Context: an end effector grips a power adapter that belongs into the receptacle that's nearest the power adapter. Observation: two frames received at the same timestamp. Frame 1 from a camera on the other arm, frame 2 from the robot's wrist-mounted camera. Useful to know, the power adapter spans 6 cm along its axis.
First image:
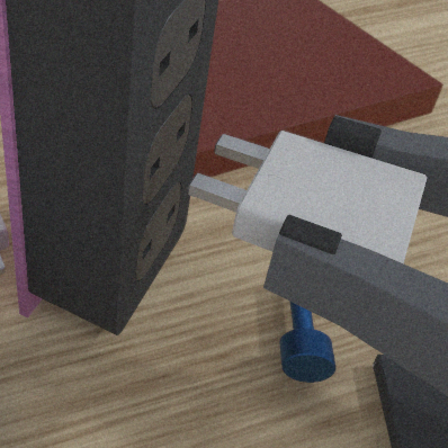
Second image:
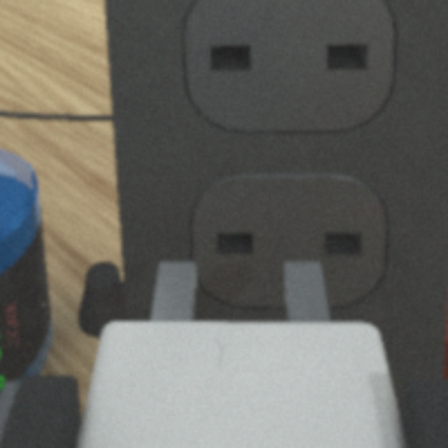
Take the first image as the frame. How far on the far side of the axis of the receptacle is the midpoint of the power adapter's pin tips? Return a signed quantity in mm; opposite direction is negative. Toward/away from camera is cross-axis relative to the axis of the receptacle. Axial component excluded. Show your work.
The first image: tip at (205, 162), receptacle at (168, 149)
The second image: tip at (239, 269), receptacle at (288, 243)
Let g be the gap along the axis, d the offset away from the first image's camera, and s the offset downward in the first image
s ≈ 0.2 mm
In the first image it looks 12.2 mm out along the axis: 0.96 g + 0.26 d = 12.2
In the second image it looks -9.1 mm across the axis (right is positive): 0.69 d - 0.73 s = -9.1
Solving: g = 16.2 mm, d = -13.0 mm
Final answer: -13.0

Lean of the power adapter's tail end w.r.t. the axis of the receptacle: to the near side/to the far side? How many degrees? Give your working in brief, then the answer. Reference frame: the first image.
If it were straight, the power adapter would be seen about 78° from end-on
It's seen about 78° from end-on
Its tail end leans 78 - 78 = 0°
Final answer: 0°
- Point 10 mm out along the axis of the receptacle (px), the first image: (195, 158)
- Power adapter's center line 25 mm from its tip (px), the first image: (284, 189)
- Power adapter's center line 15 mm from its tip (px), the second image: (240, 344)
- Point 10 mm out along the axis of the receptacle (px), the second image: (292, 282)
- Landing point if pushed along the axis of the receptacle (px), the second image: (239, 207)
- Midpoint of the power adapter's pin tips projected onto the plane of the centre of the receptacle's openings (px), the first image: (158, 146)
